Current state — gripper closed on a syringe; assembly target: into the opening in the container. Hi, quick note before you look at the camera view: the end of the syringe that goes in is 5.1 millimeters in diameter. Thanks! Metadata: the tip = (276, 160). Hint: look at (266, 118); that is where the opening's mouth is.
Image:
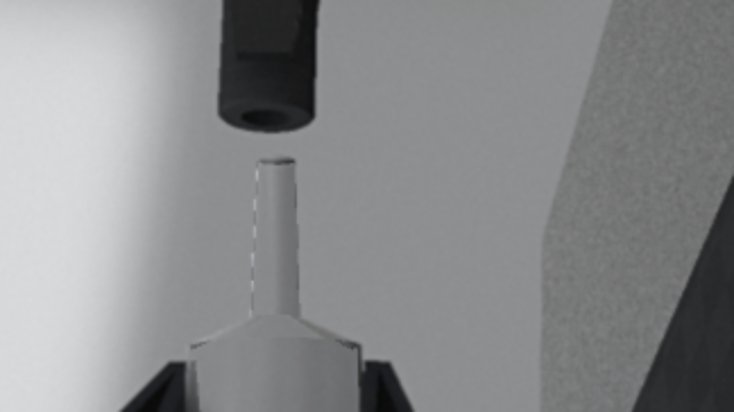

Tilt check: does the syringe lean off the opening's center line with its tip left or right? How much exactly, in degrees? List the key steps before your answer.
Tip at (276, 160)
20 mm back along its center line: (275, 348)
If it were straight, that would be at (270, 346)
The difference has a component of 4.9 px right
At about 9.82 px/mm, that's 4.9 / 9.82 = 0.5 mm
Its back end leans asin(0.5 / 20) = 1° that way, so its tip points left
So: 1° left
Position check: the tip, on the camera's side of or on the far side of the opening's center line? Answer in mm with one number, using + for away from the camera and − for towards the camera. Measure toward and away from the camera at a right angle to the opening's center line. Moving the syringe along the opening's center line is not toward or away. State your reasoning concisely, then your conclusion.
Tip at (276, 160), opening at (266, 118)
Gap along the axis ≈ 8.7 mm
Pushed straight in, it lands at (278, 83)
Its miss has a component of 34.7 px towards the camera
Scale that way ≈ 3.12 px/mm
Offset = 34.7 / 3.12 = 11.1 mm
So: -11.1
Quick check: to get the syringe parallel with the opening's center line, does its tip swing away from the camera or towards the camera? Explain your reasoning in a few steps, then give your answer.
If it were straight, the syringe would be seen about 72° from end-on
It's seen about 76° from end-on
Its back end leans 76 - 72 = 4° away from the camera, so its tip points towards the camera
So: away
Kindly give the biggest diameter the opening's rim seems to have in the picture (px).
51
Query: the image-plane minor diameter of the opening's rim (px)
17
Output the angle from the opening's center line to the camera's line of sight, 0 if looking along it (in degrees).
70
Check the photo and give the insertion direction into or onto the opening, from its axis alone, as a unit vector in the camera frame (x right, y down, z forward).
[0.00, -0.96, 0.28]
